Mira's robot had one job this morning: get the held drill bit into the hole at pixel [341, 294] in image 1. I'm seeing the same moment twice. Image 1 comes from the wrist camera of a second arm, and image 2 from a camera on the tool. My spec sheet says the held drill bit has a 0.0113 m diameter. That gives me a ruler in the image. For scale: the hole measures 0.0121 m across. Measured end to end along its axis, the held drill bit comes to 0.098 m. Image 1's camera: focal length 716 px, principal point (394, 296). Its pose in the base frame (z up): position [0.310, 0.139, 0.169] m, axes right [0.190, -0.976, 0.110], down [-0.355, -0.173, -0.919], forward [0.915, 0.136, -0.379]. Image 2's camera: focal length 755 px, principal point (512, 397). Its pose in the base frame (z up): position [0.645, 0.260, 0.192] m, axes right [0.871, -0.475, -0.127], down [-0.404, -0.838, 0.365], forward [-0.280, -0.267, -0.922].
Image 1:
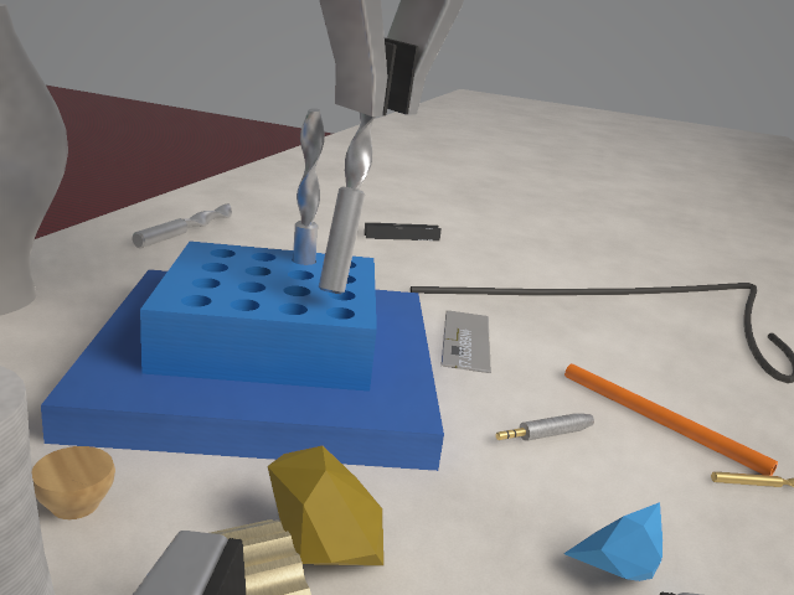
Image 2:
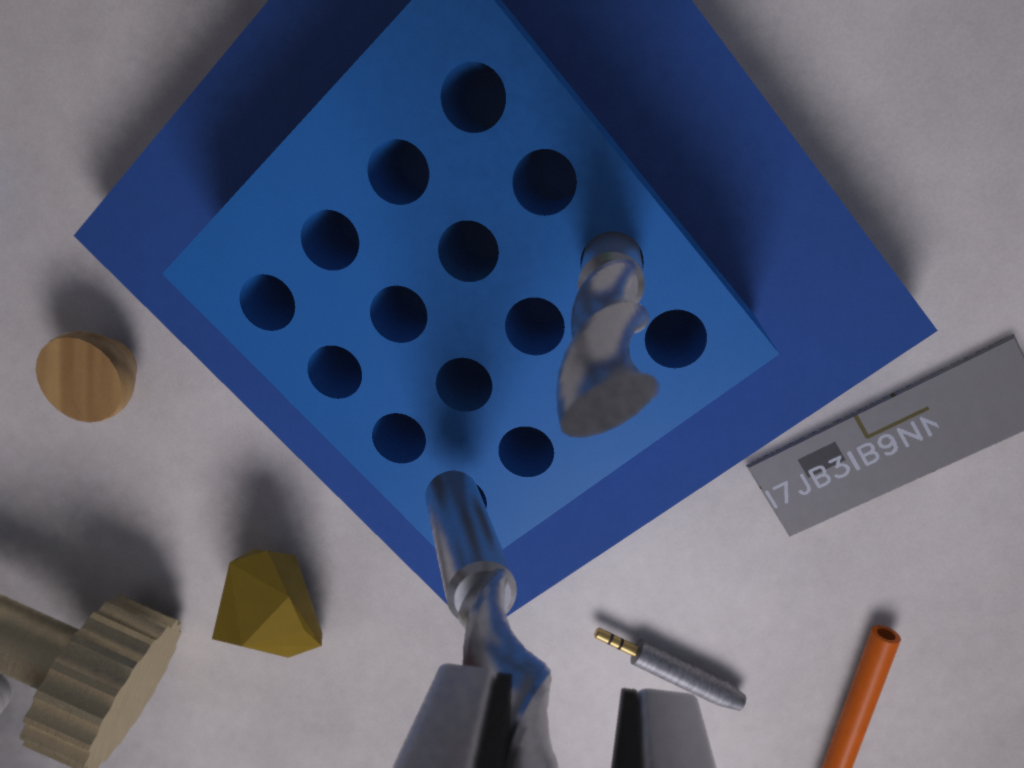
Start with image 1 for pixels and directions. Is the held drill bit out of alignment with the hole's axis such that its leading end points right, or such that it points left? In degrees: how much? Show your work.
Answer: Leading end at (330, 291)
50 mm back along its center line: (355, 174)
If it were straight, that would be at (340, 174)
The difference has a component of 14.9 px right
At about 2.48 px/mm, that's 14.9 / 2.48 = 6.0 mm
Its rear end leans asin(6.0 / 50) = 7° that way, so its leading end points left
=> Left, 7°
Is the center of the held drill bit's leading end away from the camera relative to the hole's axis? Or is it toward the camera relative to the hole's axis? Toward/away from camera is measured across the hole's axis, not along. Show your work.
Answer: Image 1: leading end at (330, 291), hole at (341, 294)
Image 2: leading end at (451, 493), hole at (526, 452)
Let g be the gap along the axis, d the offset away from image 1's camera, and s the offset to the right in image 1
s ≈ -4.8 mm
In image 1 it looks 0.9 mm out along the axis: 0.92 g + 0.38 d = 0.9
In image 2 it looks 12.5 mm out along the axis: 0.45 g - 0.73 d + 0.52 s = 12.5
Solving: g = 7.5 mm, d = -15.9 mm
=> Toward
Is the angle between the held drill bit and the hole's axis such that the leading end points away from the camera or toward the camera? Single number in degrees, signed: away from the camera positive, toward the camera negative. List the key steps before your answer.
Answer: If it were straight, the held drill bit would be seen about 68° from end-on
It's seen about 86° from end-on
Its rear end leans 86 - 68 = 18° away from the camera, so its leading end points toward the camera
=> -18
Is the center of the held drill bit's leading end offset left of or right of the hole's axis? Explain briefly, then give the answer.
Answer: Leading end at (330, 291), hole at (341, 294)
Gap along the axis ≈ 7.6 mm
Pushed straight in, it lands at (329, 308)
Its miss has a component of 11.1 px left
Scale that way ≈ 2.31 px/mm
Offset = 11.1 / 2.31 = 4.8 mm
=> Left
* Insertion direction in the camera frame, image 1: [-0.11, 0.92, 0.38]
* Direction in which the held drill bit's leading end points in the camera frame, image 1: [-0.21, 0.98, 0.06]
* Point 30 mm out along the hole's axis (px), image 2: (507, 524)
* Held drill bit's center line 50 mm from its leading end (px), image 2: (489, 617)
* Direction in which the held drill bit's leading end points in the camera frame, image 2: [-0.19, -0.25, 0.95]
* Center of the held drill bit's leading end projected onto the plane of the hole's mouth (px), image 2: (458, 477)
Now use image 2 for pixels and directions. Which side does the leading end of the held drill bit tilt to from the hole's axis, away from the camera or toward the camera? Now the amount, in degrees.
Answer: Away, 12°
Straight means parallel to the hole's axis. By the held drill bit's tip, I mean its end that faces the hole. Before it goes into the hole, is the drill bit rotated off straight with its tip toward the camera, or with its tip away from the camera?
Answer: It's rotated with its tip away from the camera.
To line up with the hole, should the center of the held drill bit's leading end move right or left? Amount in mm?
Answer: Right, 12.2 mm
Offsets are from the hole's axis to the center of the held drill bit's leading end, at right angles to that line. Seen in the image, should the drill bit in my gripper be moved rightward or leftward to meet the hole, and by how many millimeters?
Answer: Rightward, 12.2 mm
